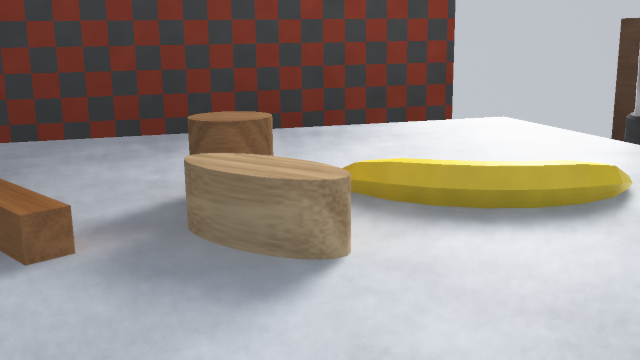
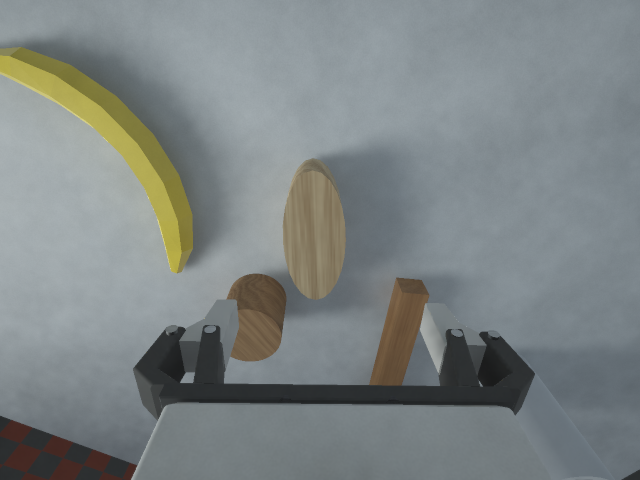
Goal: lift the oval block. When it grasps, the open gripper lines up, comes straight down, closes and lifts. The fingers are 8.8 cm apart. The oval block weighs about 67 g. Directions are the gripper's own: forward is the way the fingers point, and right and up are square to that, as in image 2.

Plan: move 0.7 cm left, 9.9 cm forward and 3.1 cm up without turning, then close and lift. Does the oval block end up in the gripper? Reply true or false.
true

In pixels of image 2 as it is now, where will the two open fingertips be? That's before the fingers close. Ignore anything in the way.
(253, 188) and (380, 191)

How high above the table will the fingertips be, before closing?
1.4 cm

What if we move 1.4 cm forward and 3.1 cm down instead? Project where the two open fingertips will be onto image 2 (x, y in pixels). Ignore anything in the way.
(247, 344) and (406, 346)

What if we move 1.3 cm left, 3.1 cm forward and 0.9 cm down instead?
(226, 291) and (381, 294)

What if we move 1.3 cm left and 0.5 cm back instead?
(207, 321) and (398, 324)

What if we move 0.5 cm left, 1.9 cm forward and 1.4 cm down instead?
(236, 312) and (398, 314)

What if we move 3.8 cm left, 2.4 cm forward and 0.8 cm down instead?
(177, 297) and (339, 300)

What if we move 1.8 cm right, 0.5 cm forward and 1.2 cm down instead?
(277, 327) and (450, 329)

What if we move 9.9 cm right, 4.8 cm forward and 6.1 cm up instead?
(435, 167) and (599, 171)

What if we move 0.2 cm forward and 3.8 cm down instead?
(244, 370) and (409, 372)
